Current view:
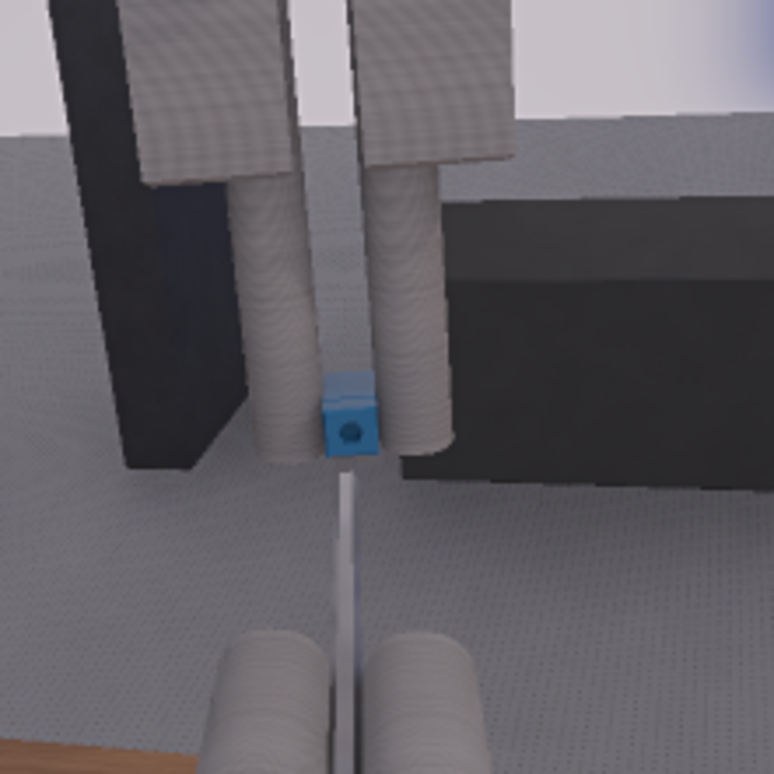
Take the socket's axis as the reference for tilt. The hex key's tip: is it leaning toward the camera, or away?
toward
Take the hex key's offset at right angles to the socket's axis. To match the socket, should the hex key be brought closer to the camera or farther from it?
Closer
